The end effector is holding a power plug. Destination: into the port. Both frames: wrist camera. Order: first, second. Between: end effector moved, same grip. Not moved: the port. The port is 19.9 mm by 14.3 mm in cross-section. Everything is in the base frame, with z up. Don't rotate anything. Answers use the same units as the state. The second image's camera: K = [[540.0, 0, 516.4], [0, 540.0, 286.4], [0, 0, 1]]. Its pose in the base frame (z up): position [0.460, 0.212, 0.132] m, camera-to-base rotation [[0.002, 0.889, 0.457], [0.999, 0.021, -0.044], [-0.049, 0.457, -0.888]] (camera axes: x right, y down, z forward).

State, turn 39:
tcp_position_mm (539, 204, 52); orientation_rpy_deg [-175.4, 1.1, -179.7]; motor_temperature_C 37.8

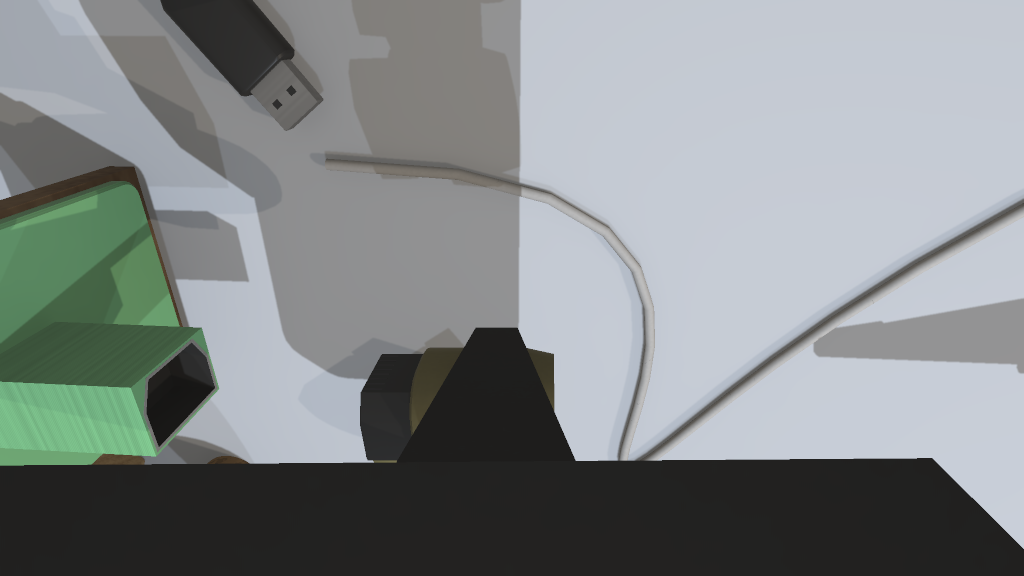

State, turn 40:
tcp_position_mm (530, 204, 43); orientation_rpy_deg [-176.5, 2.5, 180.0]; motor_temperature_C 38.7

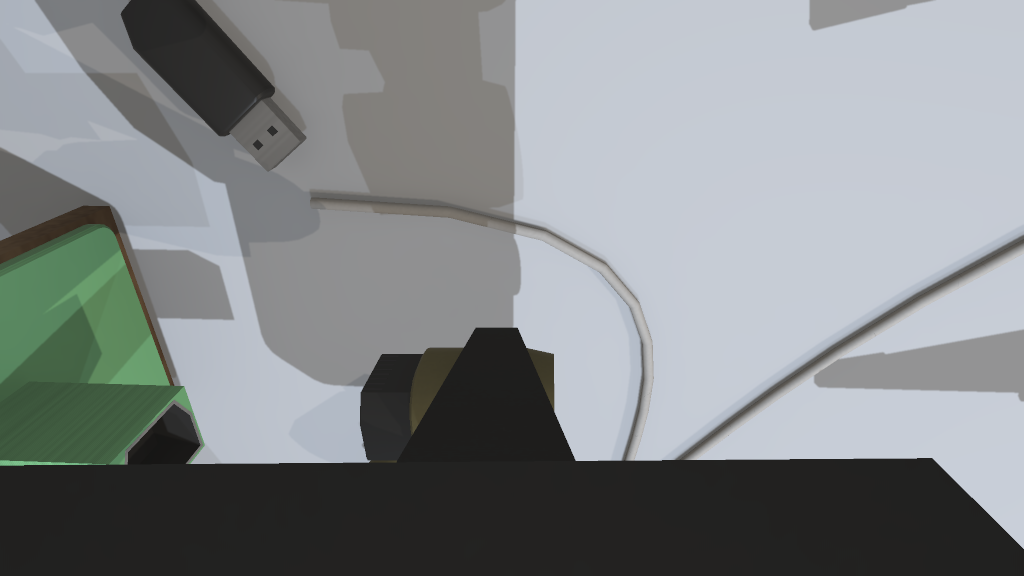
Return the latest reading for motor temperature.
38.7 C
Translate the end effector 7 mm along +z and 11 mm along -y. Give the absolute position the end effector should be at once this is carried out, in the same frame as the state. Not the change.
(530, 193, 50)
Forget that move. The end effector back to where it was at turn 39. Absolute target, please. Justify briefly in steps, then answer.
Now at (530, 204, 43)
Move by (9, 0, 9)
x: 530 + 9 = 539
y: 204 + 0 = 204
z: 43 + 9 = 52
Answer: (539, 204, 52)
